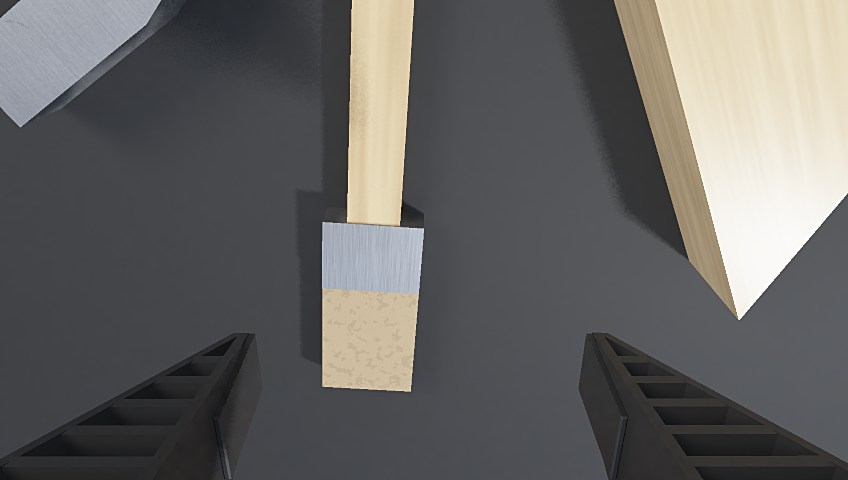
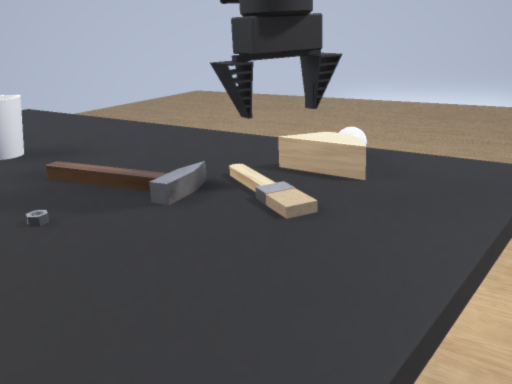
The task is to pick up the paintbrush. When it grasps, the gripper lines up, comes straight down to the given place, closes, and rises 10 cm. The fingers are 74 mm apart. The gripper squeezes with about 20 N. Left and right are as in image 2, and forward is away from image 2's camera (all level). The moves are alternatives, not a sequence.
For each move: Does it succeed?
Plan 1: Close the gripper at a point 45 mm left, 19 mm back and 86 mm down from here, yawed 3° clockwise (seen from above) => No
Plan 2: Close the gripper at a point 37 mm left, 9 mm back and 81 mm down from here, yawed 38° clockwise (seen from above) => No
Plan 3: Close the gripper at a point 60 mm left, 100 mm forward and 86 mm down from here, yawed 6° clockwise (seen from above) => No
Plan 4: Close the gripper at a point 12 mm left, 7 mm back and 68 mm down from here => No
